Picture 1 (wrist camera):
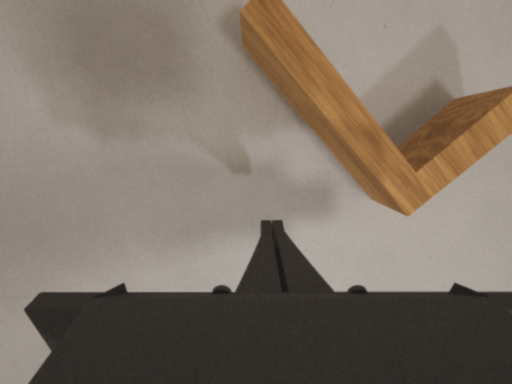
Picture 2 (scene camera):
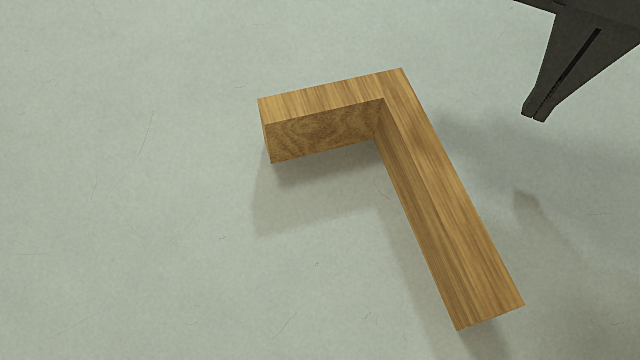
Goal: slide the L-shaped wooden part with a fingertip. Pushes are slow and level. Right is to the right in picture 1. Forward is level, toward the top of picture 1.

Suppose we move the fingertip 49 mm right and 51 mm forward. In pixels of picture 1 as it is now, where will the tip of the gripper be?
(385, 116)

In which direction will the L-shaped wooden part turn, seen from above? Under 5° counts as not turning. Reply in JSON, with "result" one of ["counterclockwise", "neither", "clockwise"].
{"result": "neither"}
